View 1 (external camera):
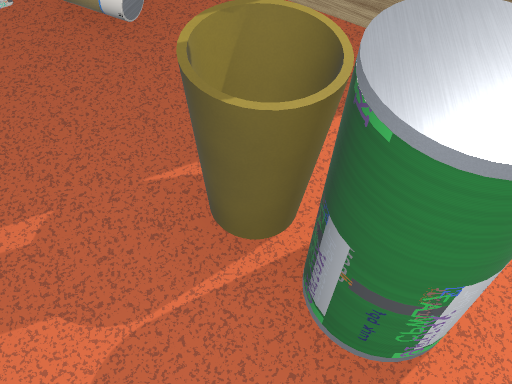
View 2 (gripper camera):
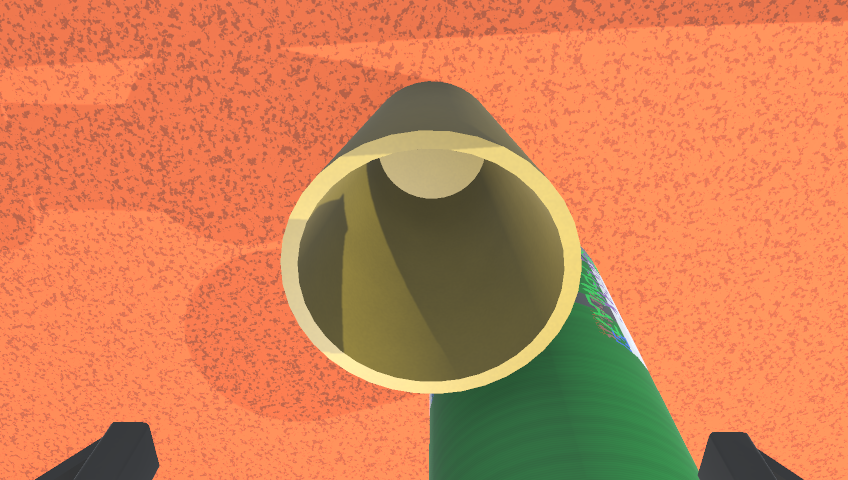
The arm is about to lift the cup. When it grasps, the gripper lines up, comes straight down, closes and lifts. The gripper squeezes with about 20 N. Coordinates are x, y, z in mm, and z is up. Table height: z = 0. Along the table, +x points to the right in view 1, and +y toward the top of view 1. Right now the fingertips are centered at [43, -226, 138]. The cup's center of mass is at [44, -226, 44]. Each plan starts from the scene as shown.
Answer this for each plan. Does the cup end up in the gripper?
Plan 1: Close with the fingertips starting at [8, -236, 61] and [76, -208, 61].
Yes
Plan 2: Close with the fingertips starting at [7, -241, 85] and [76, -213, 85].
Yes
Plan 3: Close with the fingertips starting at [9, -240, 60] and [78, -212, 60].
Yes
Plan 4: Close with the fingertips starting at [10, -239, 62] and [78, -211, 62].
Yes
